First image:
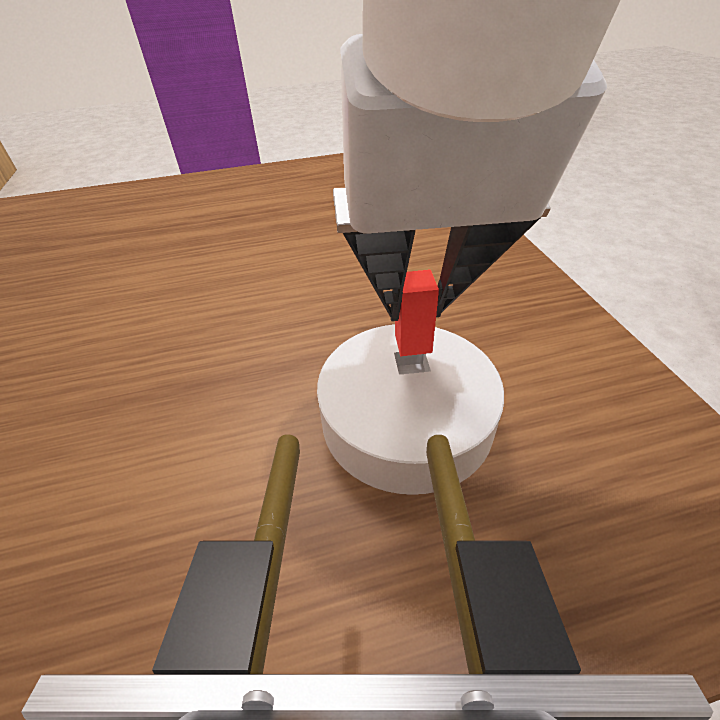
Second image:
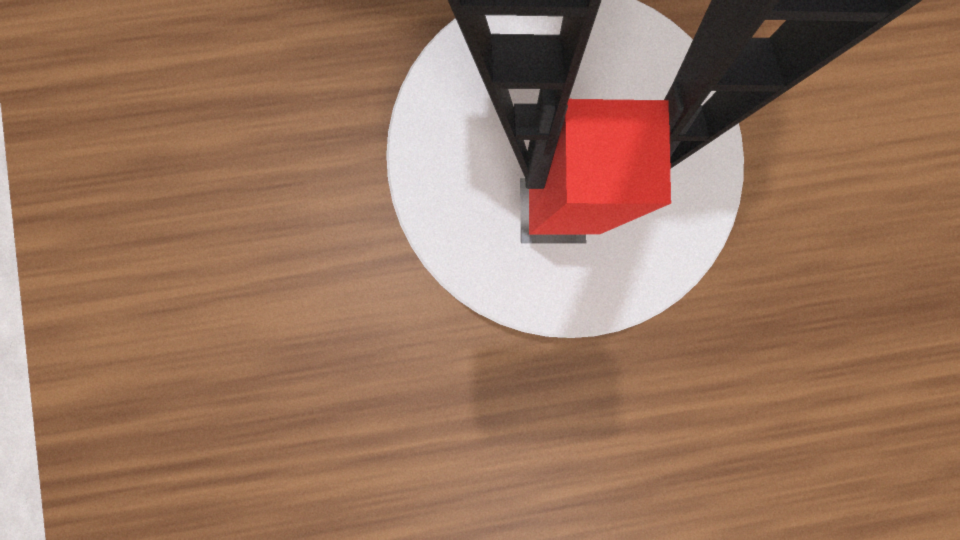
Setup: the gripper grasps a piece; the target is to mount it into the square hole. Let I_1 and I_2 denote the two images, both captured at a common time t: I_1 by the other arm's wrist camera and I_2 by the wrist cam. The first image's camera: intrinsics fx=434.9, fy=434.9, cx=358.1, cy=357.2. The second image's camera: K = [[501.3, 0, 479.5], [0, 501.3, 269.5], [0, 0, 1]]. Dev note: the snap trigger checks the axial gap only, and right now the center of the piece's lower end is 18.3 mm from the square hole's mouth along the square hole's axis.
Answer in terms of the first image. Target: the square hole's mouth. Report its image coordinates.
[411, 361]
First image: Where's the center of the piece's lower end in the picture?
[413, 343]
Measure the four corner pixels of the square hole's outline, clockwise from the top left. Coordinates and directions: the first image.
[393, 352], [424, 349], [431, 371], [398, 374]
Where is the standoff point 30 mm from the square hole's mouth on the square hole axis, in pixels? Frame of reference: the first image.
[414, 331]
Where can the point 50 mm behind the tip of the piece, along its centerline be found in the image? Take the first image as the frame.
[416, 285]
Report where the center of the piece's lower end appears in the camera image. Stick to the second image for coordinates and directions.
[563, 199]
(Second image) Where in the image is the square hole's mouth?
[553, 210]
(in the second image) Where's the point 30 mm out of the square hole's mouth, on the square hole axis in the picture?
[572, 192]
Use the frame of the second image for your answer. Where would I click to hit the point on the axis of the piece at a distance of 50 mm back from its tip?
[613, 155]
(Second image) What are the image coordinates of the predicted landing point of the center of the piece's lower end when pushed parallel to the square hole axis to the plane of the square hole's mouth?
[553, 209]
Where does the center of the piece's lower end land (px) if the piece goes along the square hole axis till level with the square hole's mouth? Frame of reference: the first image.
[412, 362]
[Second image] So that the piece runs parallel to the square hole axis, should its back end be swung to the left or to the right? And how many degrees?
Left, 0.4°
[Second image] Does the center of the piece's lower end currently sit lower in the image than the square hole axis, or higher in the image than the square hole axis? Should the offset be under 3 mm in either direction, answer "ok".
ok
